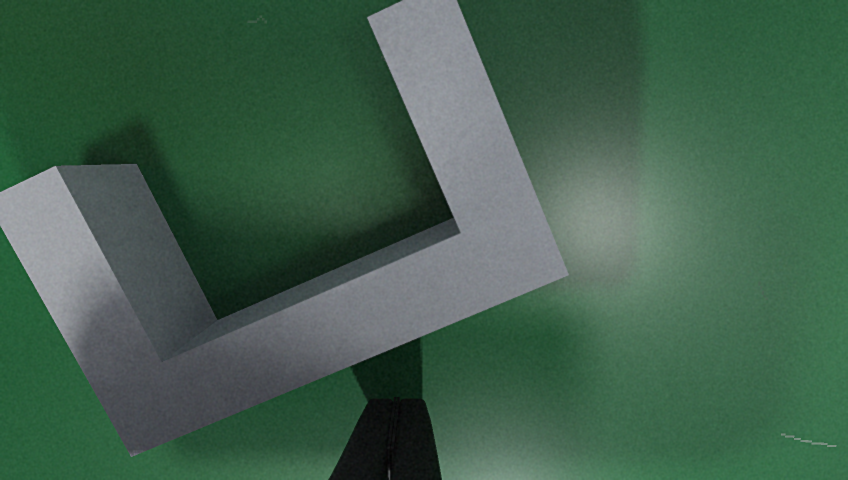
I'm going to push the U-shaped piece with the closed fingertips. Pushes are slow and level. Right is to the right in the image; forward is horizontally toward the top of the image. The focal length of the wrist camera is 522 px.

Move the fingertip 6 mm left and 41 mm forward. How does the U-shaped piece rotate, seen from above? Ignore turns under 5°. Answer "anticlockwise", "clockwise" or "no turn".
anticlockwise

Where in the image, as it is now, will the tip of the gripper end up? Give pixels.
[371, 253]

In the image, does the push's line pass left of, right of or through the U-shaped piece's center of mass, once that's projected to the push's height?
Right of it
